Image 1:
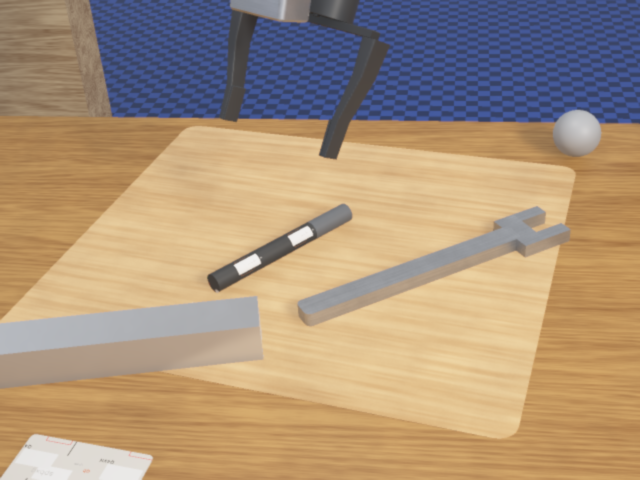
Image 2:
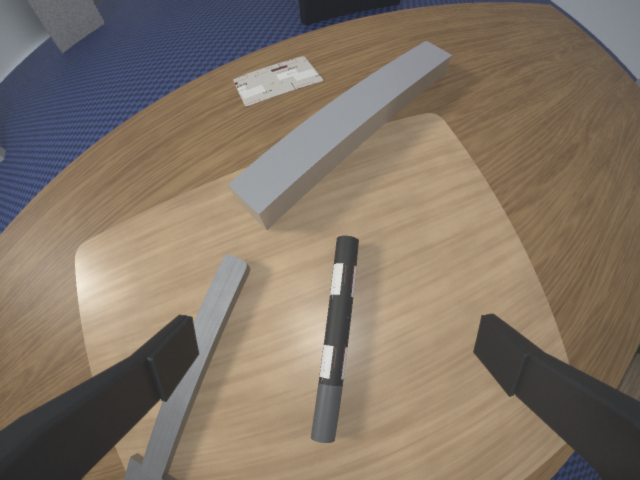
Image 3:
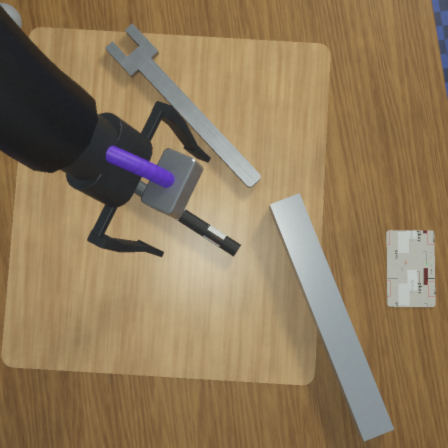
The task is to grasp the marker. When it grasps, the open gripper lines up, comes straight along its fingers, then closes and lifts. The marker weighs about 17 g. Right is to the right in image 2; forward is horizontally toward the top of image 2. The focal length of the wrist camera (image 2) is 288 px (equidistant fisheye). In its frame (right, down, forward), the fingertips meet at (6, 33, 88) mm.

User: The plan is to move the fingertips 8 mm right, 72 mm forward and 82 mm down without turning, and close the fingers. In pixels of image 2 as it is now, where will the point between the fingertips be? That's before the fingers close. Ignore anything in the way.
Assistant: (343, 227)

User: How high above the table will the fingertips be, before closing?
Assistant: 25 mm

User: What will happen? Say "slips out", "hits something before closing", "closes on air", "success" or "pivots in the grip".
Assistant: closes on air
